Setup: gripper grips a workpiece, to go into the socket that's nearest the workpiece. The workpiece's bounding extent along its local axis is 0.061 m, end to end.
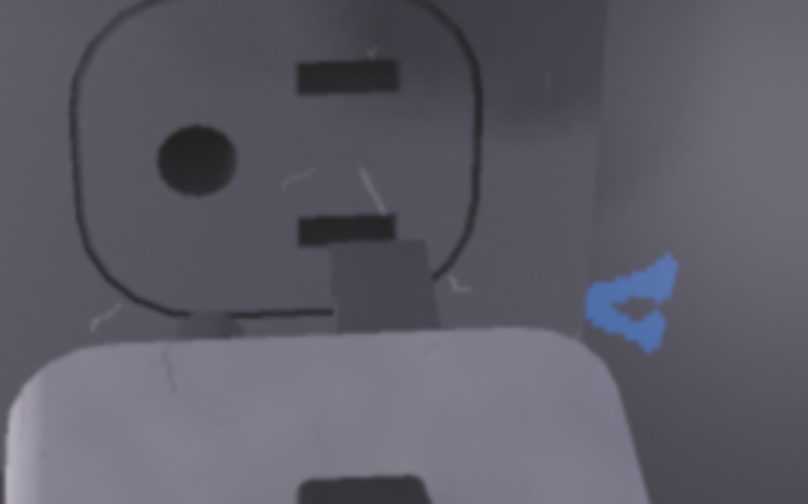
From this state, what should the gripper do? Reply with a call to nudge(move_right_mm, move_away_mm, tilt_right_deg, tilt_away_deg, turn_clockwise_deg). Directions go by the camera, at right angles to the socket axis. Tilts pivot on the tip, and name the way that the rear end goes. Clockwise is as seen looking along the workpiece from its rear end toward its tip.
nudge(0.1, -0.2, 0, 0, 0)
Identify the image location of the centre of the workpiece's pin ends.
x=297, y=332
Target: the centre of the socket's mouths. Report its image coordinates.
x=277, y=158
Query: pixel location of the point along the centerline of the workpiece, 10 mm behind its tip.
x=307, y=420
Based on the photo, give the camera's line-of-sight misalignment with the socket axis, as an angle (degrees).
29.8
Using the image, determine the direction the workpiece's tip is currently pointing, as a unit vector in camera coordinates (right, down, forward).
[-0.07, -0.63, 0.77]
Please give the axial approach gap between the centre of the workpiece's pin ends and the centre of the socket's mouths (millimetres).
22.8
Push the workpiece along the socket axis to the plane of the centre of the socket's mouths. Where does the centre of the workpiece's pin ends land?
x=277, y=160
